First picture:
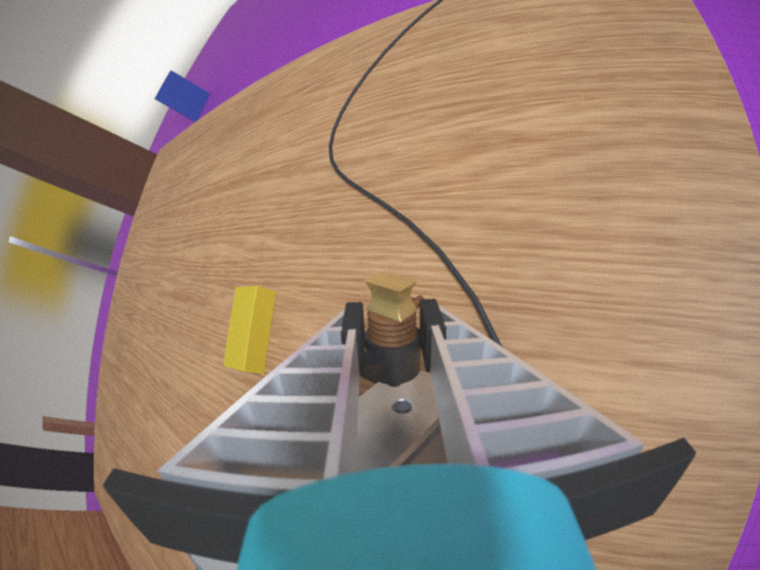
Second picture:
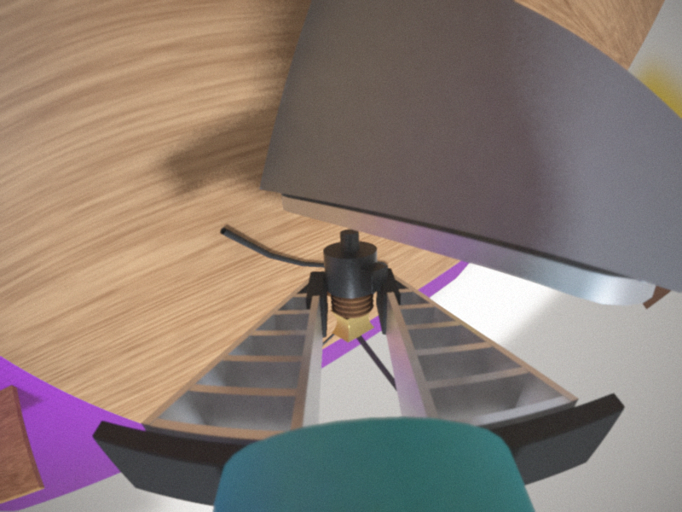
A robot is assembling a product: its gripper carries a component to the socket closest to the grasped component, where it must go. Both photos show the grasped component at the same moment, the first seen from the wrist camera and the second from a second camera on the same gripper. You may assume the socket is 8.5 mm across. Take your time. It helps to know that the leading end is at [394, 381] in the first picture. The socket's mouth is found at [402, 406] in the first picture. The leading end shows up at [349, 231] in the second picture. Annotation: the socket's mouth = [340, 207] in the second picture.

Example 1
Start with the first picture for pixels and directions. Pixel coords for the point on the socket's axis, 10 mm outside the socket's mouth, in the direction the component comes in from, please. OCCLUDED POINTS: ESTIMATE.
[401, 388]
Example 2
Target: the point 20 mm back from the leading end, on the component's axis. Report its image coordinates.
[392, 341]
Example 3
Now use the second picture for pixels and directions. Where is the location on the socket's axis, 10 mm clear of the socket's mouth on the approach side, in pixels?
[342, 233]
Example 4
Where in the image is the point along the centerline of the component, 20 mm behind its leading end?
[351, 278]
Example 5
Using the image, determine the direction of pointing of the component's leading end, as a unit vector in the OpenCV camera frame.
[-0.05, -0.94, -0.35]
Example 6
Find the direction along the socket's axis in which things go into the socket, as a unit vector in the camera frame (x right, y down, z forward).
[-0.04, -0.93, -0.37]
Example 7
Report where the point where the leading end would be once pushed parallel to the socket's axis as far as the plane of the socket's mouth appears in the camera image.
[348, 204]
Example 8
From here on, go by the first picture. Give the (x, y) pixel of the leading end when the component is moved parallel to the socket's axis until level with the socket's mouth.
[395, 400]
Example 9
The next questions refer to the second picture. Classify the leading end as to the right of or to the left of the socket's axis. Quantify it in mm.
2.8 mm right
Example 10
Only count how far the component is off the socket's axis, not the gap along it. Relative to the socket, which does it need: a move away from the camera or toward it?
toward
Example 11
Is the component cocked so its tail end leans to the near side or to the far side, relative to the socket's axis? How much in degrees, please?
1° to the near side
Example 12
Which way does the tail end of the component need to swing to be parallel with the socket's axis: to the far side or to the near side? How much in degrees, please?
1° to the far side
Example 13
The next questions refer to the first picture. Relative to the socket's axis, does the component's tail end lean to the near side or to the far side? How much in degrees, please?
1° to the near side
